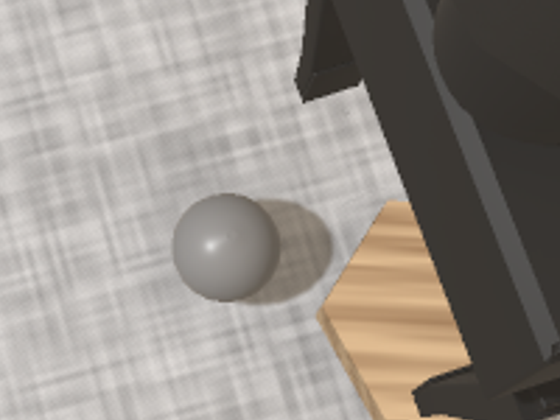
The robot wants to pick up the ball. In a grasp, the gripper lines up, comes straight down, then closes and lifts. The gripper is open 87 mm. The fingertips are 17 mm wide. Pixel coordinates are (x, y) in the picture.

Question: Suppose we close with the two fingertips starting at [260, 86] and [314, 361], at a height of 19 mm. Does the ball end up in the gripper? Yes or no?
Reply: No
